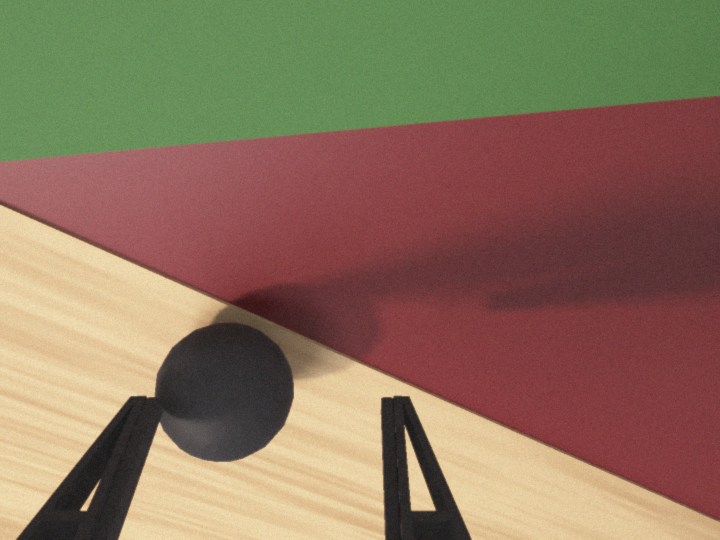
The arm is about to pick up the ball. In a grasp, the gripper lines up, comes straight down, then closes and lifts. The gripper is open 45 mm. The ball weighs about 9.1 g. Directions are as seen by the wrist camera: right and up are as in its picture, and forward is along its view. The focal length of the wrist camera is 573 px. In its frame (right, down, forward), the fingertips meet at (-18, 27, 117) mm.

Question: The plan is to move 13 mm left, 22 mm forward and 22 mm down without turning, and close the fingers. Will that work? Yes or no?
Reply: No

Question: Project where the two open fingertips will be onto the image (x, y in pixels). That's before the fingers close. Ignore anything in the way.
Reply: (139, 471) and (324, 471)

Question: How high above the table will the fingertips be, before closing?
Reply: 21 mm
